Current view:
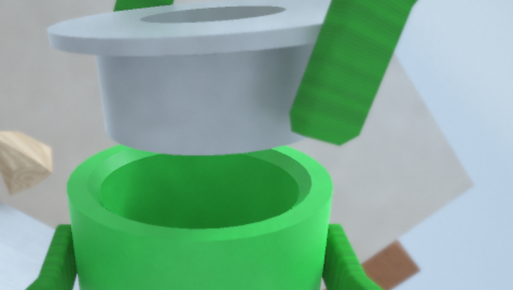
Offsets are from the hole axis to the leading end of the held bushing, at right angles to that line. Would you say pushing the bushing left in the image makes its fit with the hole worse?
No
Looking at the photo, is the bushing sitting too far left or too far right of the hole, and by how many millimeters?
Too far right, 3 mm
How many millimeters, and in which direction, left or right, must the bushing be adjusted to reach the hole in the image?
3 mm, left
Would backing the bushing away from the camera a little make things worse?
No
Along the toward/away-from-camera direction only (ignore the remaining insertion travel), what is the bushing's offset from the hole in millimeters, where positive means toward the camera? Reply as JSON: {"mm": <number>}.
{"mm": 6}
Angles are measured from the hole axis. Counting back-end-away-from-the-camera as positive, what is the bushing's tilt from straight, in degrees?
2 degrees
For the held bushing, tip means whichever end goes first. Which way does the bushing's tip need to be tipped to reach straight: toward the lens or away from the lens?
Away from the lens, by 2°.
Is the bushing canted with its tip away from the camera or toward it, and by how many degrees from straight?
Tip toward the camera, 2°
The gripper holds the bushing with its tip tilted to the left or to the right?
The tip is tilted to the right.
